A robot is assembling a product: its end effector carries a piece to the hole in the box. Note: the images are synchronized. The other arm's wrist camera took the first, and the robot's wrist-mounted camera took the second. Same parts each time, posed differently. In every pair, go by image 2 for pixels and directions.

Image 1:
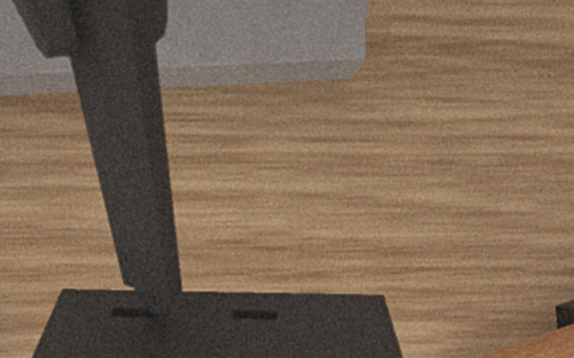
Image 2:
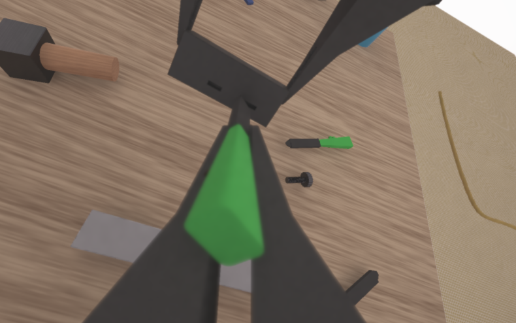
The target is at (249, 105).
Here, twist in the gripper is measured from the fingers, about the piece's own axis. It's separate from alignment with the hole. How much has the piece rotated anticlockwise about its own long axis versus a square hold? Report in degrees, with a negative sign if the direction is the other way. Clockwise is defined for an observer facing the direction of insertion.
31
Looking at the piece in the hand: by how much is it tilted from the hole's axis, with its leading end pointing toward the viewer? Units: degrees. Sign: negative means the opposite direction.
0
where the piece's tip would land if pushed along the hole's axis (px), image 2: (243, 101)

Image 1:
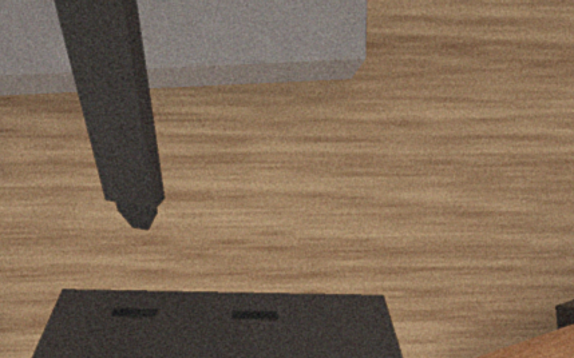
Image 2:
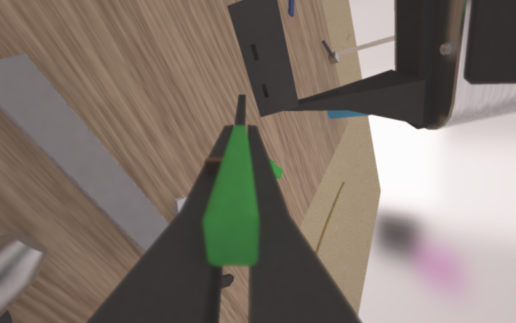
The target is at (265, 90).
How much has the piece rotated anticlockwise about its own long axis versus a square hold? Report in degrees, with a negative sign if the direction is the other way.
0
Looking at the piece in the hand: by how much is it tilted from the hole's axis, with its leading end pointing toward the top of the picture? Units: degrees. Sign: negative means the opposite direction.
1
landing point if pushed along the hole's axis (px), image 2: (243, 96)

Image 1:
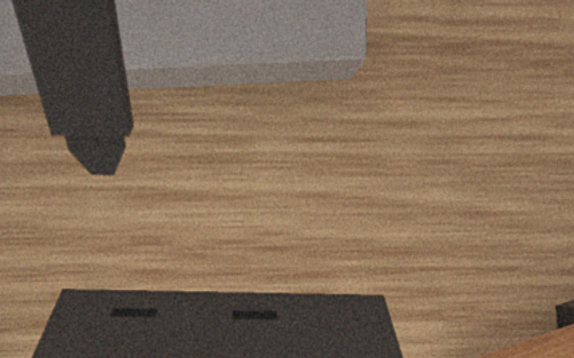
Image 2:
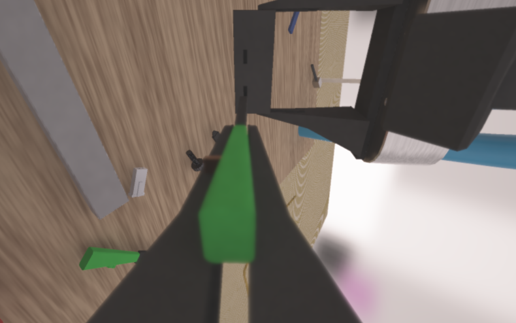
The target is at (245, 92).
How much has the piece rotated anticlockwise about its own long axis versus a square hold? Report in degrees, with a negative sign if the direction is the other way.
0
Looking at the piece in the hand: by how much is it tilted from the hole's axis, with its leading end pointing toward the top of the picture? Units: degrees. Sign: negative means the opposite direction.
0
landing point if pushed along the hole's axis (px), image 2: (245, 92)
